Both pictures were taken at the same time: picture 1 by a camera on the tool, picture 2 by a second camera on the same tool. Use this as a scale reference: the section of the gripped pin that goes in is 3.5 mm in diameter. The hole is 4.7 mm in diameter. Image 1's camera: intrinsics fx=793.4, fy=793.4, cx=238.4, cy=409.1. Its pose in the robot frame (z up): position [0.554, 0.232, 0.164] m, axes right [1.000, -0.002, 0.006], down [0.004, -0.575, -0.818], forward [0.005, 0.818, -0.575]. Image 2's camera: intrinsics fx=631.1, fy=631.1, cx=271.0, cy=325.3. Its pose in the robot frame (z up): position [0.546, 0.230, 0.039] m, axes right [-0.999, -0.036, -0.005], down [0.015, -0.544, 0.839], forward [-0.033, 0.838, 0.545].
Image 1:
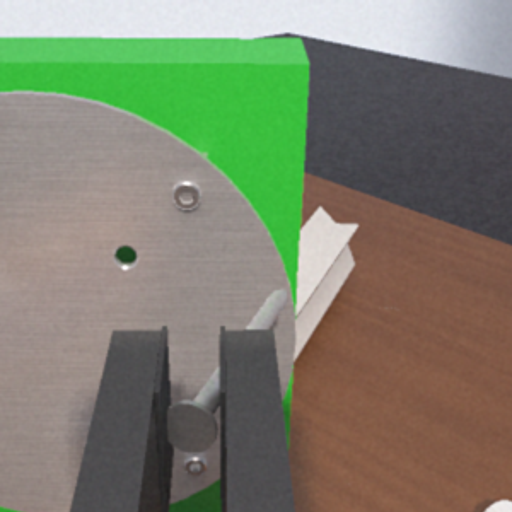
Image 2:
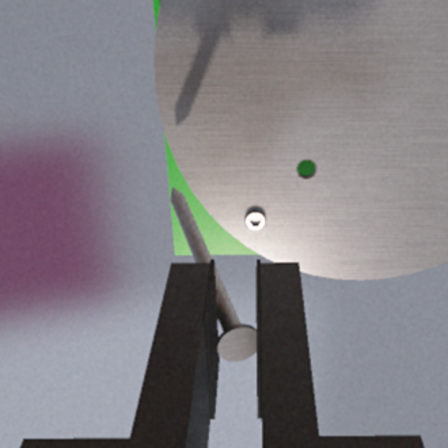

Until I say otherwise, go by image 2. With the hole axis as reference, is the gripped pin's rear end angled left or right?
right
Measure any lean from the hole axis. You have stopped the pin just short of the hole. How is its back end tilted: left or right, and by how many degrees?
Right, 16°
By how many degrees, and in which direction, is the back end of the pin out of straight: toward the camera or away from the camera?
7°, away from the camera
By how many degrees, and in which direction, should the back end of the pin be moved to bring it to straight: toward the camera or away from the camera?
7°, toward the camera
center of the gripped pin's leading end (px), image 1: x=284, y=290
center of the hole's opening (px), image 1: x=125, y=257
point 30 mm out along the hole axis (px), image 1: x=106, y=326
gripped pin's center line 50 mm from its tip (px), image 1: x=207, y=402
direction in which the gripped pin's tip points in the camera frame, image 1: [0.27, -0.45, 0.85]
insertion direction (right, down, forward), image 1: [0.00, -0.57, 0.82]
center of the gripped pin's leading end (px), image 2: x=173, y=188
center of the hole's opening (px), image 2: x=306, y=168
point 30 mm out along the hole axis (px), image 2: x=318, y=215
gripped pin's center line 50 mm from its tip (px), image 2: x=227, y=316
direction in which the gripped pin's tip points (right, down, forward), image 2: [-0.31, -0.62, 0.73]
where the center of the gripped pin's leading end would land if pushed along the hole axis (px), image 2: x=178, y=168
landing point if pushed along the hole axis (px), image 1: x=281, y=259
